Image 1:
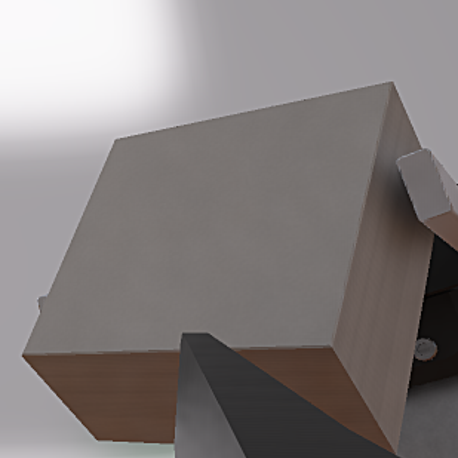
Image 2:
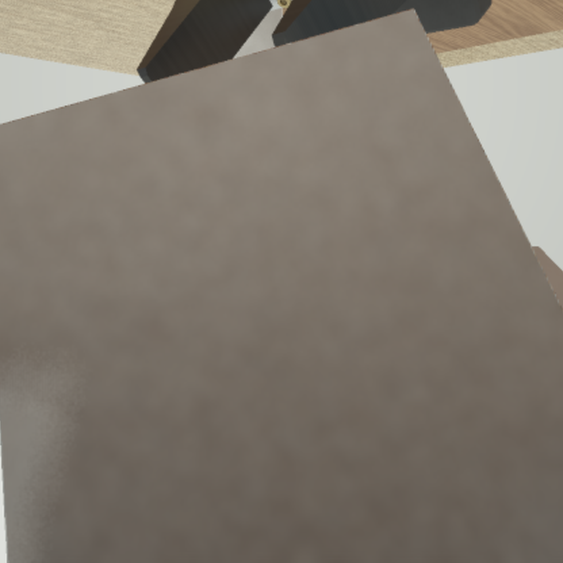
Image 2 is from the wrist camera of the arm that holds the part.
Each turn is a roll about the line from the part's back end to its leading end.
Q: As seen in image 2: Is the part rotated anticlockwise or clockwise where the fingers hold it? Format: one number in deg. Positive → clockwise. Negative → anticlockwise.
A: -18.0
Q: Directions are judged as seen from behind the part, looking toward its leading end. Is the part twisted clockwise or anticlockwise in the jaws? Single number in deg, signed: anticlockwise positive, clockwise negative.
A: +18.0
